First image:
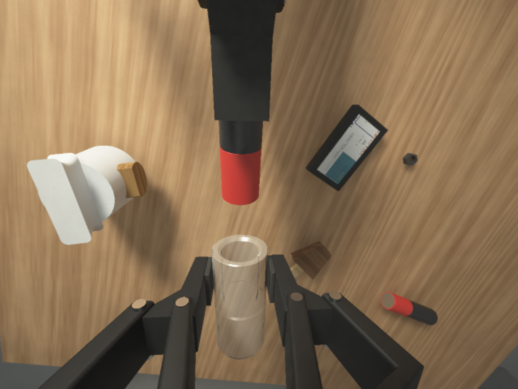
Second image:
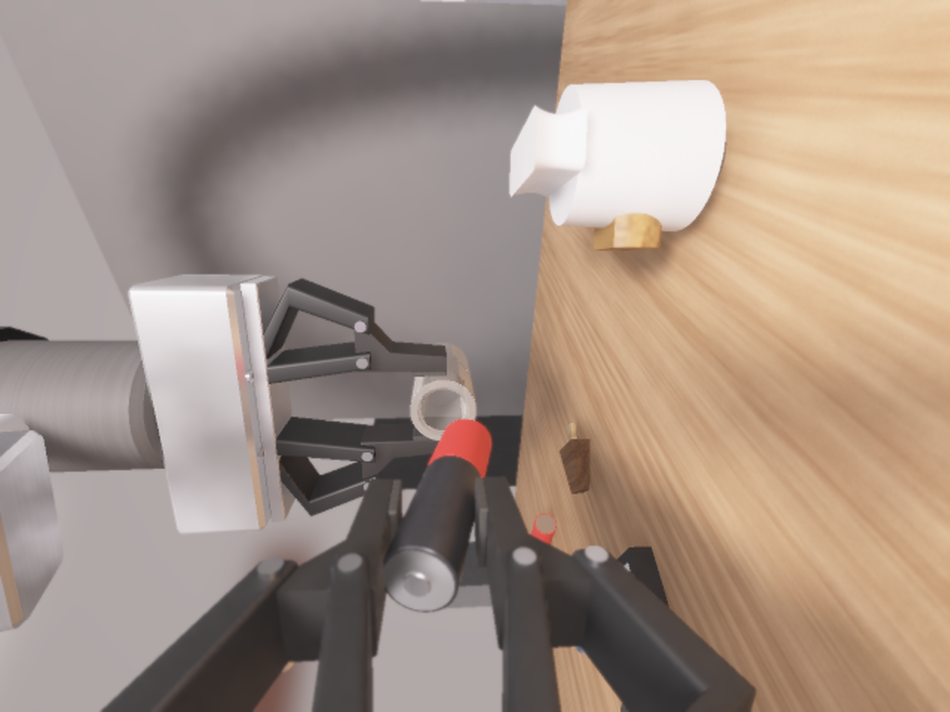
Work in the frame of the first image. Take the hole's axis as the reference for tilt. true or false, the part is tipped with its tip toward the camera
false

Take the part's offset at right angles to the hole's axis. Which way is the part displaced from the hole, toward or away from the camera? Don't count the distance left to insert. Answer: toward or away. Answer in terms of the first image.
away

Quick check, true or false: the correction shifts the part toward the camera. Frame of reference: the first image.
True

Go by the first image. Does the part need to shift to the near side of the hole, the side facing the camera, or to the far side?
near
